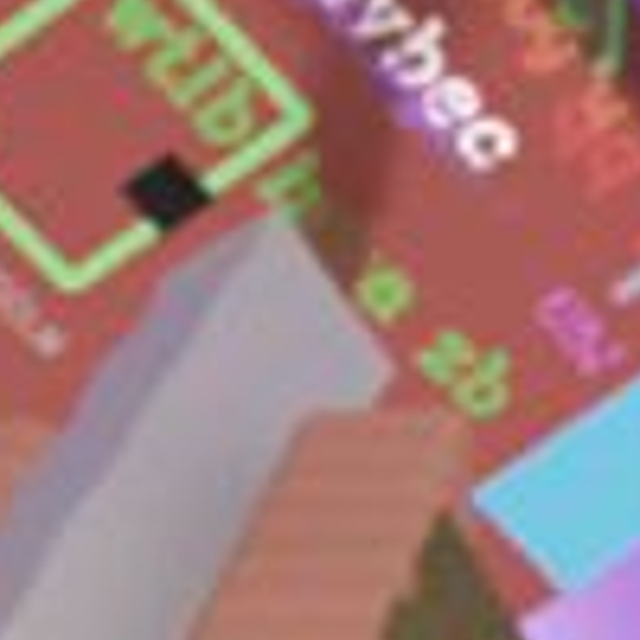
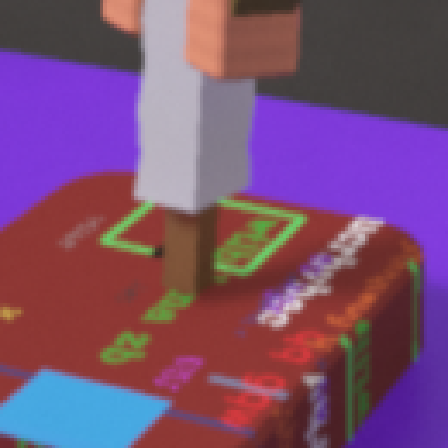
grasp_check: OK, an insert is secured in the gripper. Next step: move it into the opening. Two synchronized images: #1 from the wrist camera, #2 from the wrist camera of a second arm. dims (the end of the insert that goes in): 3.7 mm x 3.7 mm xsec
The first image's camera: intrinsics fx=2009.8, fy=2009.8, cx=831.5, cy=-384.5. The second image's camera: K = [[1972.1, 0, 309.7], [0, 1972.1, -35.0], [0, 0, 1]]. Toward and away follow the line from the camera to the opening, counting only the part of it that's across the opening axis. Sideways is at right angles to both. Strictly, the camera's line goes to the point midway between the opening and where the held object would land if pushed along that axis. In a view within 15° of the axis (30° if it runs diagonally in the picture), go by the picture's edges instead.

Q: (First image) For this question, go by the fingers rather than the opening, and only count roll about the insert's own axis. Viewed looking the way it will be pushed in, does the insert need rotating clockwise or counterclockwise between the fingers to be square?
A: clockwise
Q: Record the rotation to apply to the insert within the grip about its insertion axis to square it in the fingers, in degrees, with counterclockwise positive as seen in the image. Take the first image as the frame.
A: -30°
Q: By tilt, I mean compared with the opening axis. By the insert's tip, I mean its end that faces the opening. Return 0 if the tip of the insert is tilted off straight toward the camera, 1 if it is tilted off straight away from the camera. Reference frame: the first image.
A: 1
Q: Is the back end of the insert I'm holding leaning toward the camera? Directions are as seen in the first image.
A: Yes.
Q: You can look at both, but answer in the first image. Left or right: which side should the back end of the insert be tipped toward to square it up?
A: Right
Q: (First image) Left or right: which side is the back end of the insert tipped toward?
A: Left
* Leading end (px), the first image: (331, 234)
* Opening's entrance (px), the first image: (167, 194)
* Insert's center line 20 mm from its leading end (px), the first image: (215, 434)
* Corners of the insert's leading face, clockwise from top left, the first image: (284, 224), (339, 190), (378, 244), (323, 278)
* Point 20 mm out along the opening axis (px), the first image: (54, 434)
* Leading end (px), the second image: (188, 286)
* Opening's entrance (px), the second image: (173, 251)
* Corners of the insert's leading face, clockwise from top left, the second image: (162, 287), (182, 276), (214, 285), (194, 296)
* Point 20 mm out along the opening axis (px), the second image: (167, 70)
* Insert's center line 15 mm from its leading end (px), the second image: (195, 139)
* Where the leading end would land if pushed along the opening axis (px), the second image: (188, 292)
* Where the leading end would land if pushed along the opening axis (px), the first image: (333, 227)
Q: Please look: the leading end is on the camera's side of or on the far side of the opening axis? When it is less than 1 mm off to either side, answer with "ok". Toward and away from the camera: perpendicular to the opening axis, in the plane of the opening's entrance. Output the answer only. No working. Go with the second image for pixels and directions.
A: Camera's side
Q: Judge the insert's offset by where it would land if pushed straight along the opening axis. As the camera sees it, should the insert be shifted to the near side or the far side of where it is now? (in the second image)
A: the far side
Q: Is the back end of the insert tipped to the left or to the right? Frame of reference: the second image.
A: right
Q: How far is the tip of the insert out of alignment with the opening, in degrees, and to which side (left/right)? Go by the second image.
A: 5 degrees, left
